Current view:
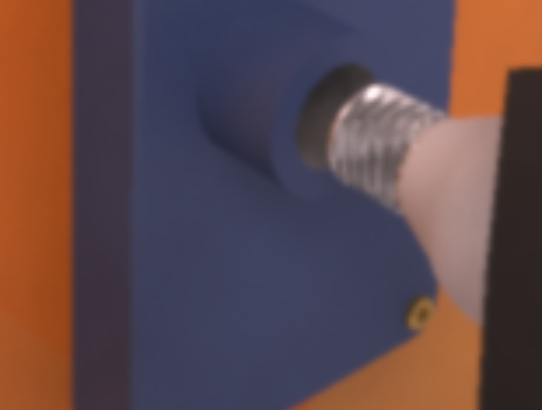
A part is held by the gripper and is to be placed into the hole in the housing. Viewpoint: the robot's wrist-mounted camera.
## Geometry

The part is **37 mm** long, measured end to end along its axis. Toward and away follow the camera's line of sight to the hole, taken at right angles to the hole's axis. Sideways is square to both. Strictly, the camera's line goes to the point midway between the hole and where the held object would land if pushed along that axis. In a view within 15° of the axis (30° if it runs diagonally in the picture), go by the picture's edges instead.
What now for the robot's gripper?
It's lined up and straight, so guide it straight in.

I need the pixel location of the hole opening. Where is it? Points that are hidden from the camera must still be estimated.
(338, 116)

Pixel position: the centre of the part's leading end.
(364, 132)

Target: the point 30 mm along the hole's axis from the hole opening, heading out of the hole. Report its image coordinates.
(530, 221)

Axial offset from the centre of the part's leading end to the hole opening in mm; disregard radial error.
4.9 mm

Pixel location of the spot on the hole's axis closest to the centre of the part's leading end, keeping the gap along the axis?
(366, 131)
